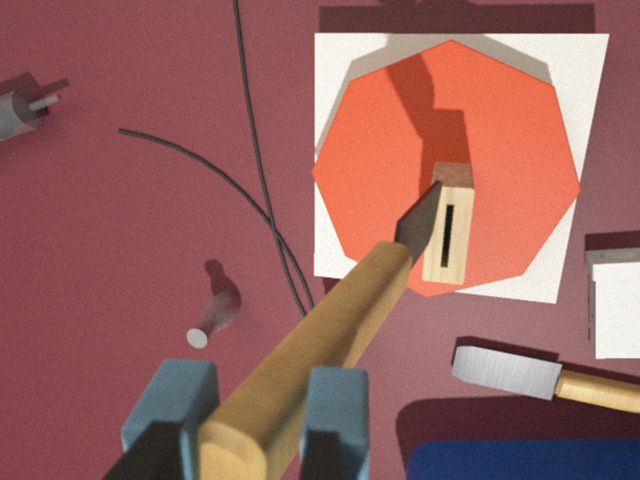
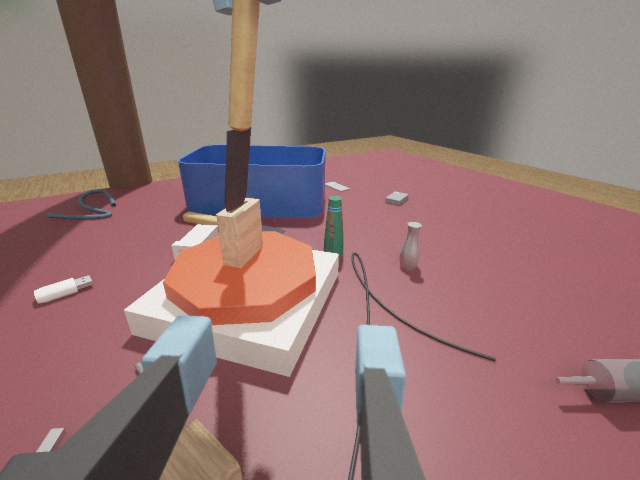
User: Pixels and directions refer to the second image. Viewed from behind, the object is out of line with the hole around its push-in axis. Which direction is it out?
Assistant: Clockwise

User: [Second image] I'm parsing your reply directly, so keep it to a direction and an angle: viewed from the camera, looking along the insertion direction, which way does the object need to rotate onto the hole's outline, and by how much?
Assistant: counterclockwise 5.5°

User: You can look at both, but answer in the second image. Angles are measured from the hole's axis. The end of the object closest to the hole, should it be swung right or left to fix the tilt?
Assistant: It should be swung right.

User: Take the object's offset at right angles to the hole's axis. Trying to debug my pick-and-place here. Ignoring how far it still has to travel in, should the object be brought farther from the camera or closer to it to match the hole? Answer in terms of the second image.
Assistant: Farther

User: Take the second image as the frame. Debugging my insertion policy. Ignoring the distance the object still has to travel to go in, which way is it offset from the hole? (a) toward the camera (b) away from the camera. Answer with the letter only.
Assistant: a

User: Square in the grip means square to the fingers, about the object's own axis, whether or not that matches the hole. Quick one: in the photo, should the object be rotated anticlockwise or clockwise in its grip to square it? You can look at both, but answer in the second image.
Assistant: It should be rotated anticlockwise in its grip.

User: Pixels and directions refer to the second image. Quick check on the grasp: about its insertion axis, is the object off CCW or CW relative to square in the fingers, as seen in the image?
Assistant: CW

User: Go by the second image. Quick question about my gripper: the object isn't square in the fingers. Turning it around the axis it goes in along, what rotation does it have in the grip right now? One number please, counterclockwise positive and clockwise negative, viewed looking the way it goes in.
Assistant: -5.5°

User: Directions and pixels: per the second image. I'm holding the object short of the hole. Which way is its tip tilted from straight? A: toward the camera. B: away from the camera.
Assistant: B

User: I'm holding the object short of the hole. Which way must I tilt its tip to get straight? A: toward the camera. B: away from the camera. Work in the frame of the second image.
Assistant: A

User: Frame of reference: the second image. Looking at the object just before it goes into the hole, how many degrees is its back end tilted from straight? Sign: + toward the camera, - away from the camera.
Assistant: +5.4°

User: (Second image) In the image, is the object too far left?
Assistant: Yes

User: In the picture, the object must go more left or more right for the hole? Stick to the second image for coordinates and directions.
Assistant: More right
